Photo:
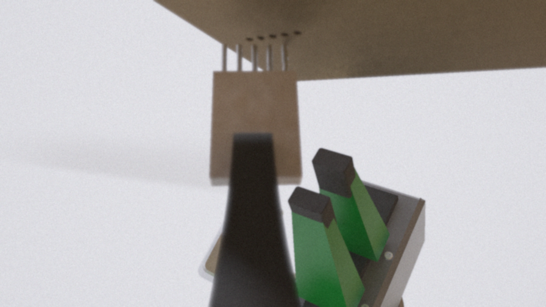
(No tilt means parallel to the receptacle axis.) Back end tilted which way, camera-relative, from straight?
Toward the camera.
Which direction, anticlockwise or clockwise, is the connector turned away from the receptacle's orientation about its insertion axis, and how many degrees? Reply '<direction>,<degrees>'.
clockwise,38
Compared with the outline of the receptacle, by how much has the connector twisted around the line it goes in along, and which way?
Clockwise, 38°.
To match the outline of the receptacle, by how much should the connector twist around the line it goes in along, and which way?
Anticlockwise, 38°.
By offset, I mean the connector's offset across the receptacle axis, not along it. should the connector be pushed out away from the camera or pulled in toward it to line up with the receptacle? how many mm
pulled in toward the camera, 3.4 mm
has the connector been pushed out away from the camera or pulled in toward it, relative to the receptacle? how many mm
pushed out away from the camera, 3.4 mm
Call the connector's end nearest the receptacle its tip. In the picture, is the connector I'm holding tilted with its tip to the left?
Yes
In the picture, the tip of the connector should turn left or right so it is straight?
right
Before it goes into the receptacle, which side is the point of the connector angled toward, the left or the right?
It's angled toward the left.
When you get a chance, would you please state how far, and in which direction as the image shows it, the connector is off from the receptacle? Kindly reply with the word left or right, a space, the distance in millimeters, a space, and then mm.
left 3.6 mm
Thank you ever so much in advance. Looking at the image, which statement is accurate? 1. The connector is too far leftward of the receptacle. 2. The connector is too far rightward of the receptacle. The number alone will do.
1
